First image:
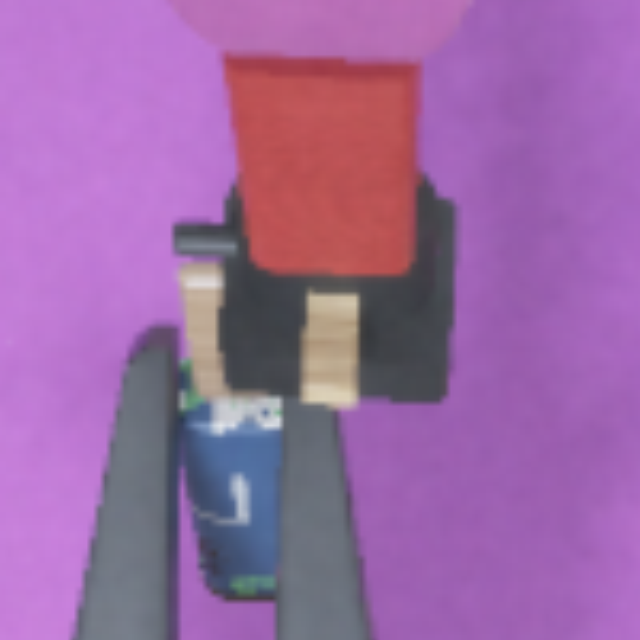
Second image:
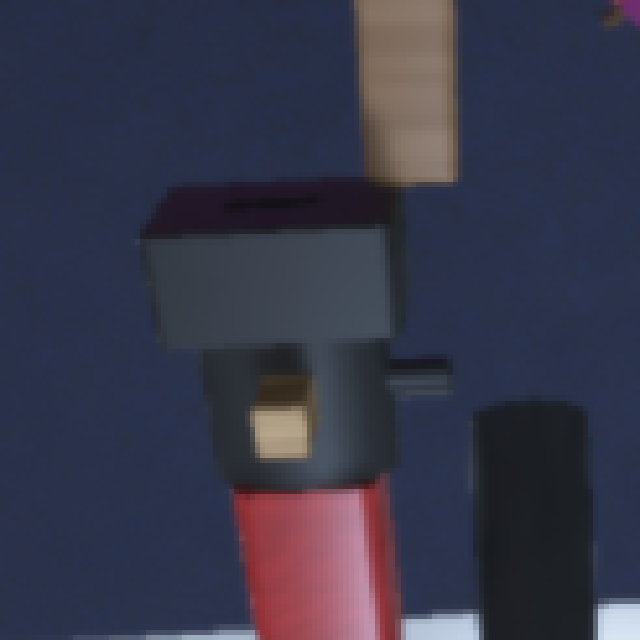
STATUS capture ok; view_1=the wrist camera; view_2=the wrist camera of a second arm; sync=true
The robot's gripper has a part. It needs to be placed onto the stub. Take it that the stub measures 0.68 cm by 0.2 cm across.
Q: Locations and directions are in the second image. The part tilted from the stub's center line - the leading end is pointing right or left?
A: Left

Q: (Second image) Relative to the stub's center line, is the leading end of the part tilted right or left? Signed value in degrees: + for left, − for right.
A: 2.4

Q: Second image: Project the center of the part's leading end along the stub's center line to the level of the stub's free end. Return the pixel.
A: [273, 195]

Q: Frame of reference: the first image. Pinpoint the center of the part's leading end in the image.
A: [340, 320]

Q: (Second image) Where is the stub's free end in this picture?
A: [412, 181]

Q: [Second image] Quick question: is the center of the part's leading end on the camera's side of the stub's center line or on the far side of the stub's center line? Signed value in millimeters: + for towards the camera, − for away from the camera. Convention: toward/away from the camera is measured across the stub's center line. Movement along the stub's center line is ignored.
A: 2

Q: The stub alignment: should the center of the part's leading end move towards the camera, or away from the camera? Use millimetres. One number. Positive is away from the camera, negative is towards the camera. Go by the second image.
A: 2

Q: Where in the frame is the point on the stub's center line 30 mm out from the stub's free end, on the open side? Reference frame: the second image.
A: [429, 553]

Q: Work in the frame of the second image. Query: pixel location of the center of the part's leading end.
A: [274, 203]

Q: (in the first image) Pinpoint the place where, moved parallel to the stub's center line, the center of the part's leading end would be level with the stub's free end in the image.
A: [340, 323]

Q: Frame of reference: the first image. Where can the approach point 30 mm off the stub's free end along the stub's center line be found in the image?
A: [199, 81]

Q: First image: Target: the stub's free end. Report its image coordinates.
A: [219, 273]

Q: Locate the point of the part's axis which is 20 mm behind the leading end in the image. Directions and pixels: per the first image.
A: [334, 203]

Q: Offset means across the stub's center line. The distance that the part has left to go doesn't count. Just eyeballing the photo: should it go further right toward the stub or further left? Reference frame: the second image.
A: It should go further right.

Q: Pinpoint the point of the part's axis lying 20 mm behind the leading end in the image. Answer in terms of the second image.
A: [309, 463]

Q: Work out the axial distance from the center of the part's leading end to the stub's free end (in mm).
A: 1

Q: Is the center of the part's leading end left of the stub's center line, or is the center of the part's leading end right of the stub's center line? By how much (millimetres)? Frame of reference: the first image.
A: 9 mm right

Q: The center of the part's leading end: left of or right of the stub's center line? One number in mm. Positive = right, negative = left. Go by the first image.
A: 9

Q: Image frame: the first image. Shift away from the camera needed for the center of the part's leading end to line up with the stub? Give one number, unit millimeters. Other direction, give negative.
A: 4

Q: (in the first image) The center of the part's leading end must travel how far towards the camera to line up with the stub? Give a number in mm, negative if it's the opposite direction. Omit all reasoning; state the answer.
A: -4
